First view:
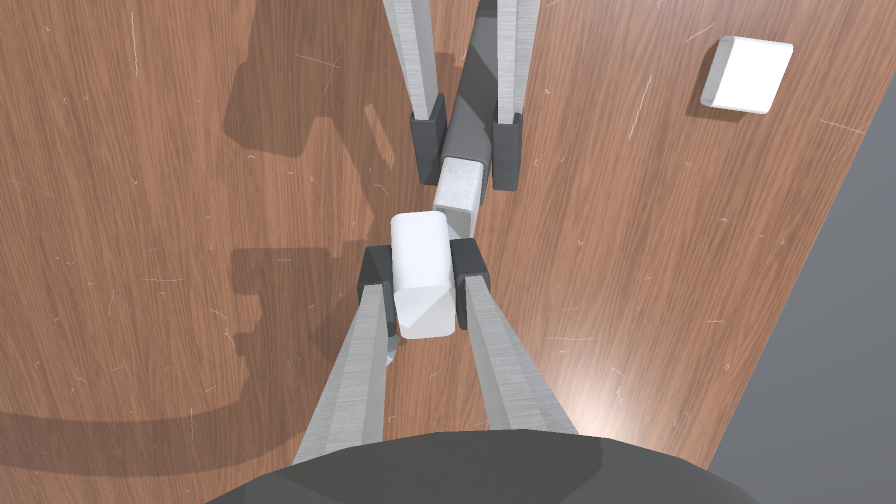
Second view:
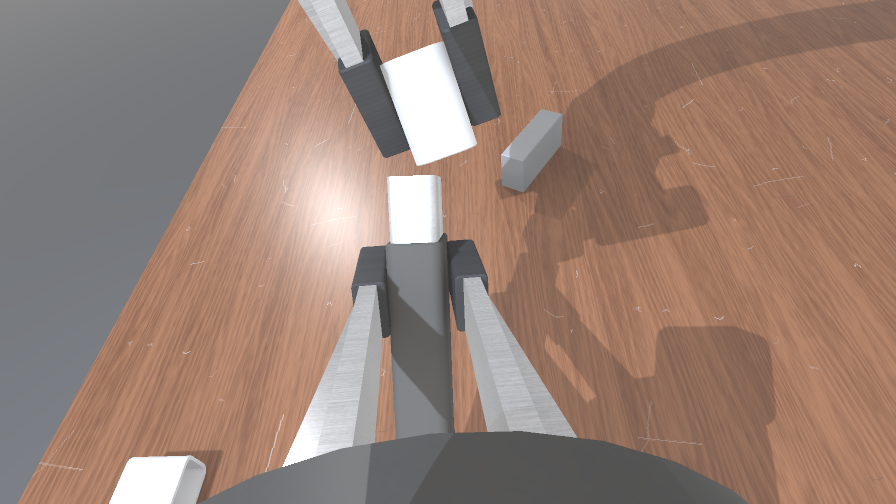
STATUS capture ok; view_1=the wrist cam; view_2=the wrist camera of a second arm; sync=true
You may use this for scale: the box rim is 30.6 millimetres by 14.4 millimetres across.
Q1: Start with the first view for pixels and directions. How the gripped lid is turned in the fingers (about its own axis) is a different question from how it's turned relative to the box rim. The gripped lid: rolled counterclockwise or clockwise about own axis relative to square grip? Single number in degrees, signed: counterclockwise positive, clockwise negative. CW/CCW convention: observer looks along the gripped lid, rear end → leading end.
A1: 0.0

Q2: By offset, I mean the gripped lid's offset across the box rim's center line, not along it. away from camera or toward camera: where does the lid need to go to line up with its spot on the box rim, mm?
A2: toward camera, 1.6 mm

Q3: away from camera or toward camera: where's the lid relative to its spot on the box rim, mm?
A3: away from camera, 1.6 mm

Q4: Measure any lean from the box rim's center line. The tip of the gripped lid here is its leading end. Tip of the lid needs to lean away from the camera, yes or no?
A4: No

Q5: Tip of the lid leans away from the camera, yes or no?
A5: Yes

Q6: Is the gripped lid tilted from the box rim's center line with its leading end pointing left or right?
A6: Left

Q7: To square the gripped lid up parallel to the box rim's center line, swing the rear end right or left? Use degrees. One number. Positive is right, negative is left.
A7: -15.4
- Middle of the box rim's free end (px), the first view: (452, 228)
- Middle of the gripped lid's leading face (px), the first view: (420, 242)
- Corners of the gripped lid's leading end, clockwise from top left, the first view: (389, 213), (446, 209), (446, 267), (398, 271)
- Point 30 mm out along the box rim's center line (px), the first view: (436, 304)
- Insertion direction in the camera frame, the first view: [0.20, -0.89, 0.41]
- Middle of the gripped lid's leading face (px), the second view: (447, 150)
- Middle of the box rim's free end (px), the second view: (416, 177)
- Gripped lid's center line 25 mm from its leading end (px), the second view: (420, 72)
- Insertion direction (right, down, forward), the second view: [0.04, 0.99, 0.14]
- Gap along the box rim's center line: 0.0080 m
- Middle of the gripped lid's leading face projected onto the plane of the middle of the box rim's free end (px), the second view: (448, 175)
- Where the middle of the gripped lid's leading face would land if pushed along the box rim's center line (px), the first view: (425, 223)

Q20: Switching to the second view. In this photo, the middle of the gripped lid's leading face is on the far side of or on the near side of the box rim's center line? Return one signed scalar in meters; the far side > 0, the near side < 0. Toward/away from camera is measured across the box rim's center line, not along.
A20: -0.0006

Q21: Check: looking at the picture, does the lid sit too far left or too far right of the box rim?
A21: Too far right

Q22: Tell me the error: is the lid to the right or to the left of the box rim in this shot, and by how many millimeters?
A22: To the right, 10.4 millimeters
